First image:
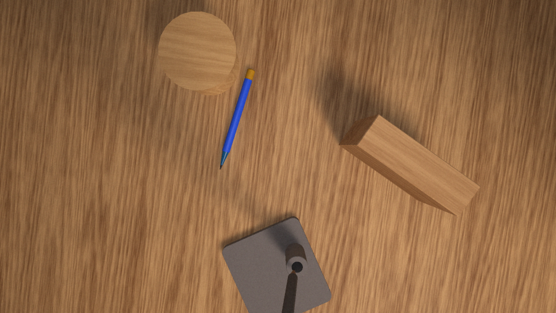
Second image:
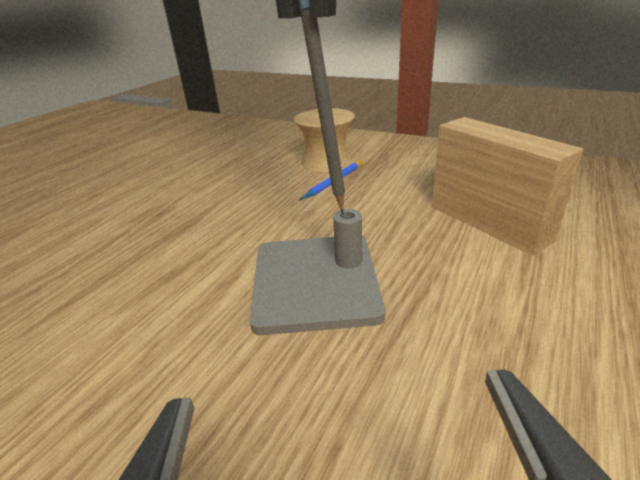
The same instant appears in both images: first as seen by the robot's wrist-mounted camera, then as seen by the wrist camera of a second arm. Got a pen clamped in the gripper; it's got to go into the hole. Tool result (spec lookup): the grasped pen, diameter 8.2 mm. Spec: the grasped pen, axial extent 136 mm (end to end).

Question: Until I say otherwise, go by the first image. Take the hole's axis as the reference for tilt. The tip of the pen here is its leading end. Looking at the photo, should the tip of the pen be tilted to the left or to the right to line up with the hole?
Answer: To the left.
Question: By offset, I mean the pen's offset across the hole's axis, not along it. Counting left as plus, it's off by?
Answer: 3 mm
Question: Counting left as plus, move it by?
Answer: -3 mm
